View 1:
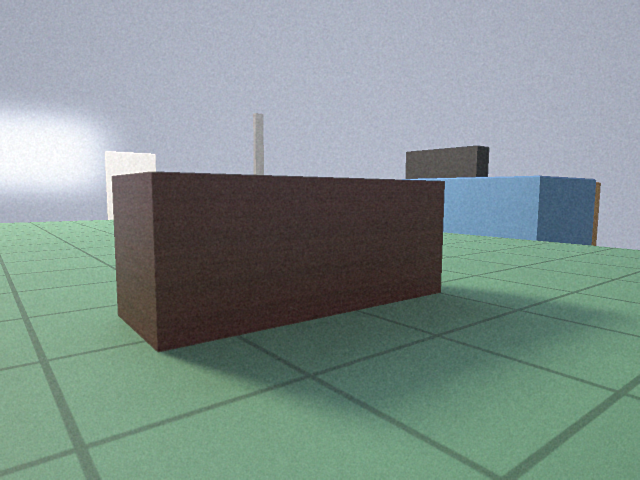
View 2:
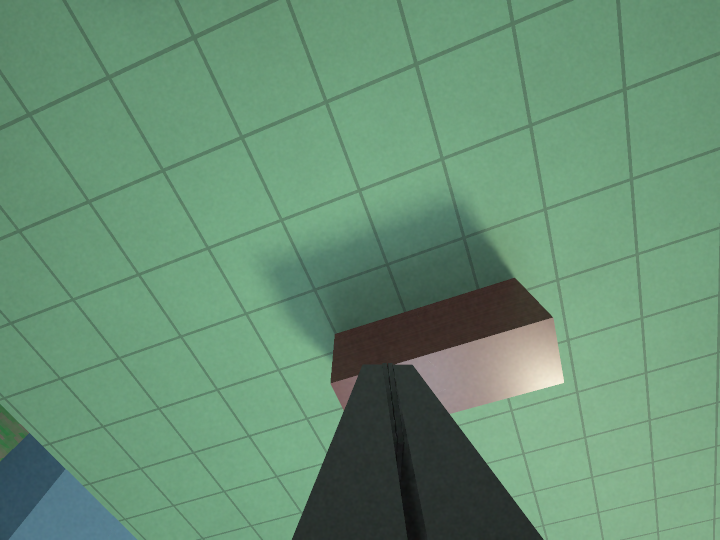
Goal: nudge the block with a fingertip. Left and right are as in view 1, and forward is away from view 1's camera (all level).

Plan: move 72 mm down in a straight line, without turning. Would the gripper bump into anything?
No.
